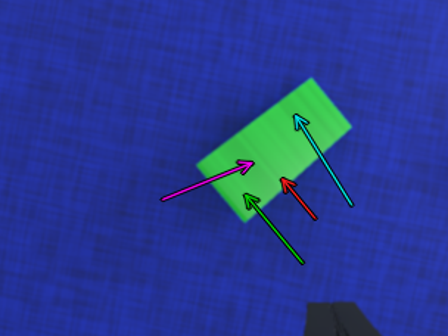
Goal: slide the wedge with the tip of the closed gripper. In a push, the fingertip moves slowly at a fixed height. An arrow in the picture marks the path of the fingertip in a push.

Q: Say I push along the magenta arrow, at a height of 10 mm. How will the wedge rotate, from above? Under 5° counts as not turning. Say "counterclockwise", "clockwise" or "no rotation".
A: no rotation
